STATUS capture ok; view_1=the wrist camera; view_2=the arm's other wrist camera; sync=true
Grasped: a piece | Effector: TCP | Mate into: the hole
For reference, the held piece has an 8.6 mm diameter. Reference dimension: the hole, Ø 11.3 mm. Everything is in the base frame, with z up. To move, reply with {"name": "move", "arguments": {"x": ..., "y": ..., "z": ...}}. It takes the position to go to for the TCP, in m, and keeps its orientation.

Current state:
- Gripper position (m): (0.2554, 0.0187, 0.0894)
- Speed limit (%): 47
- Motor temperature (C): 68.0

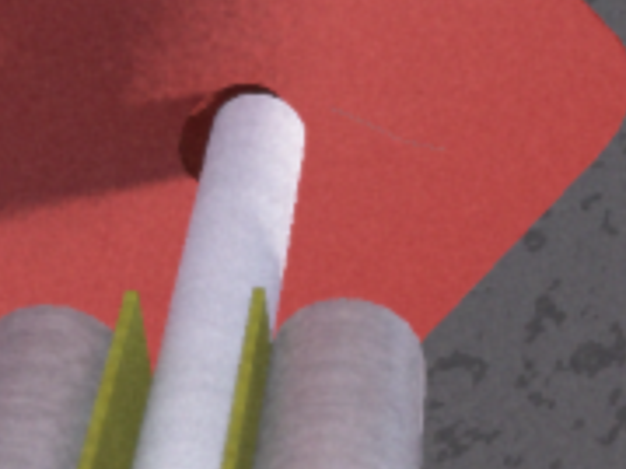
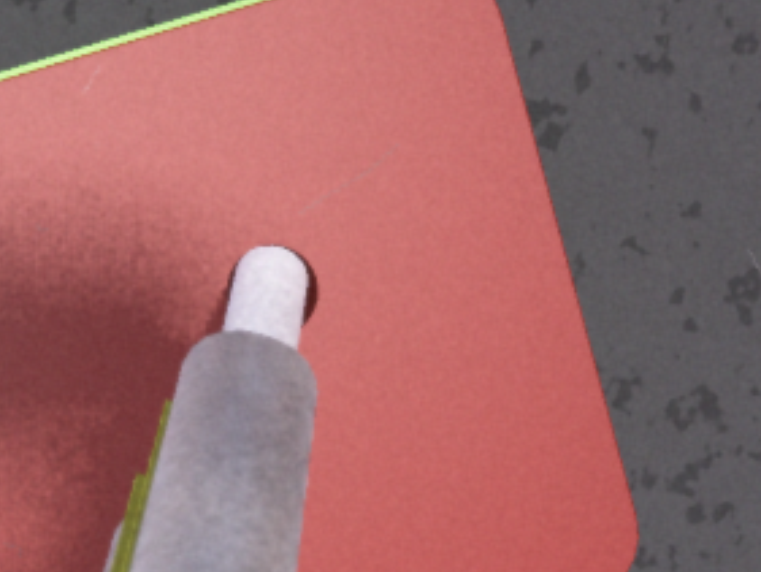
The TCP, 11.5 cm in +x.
{"name": "move", "arguments": {"x": 0.3704, "y": 0.0187, "z": 0.0894}}
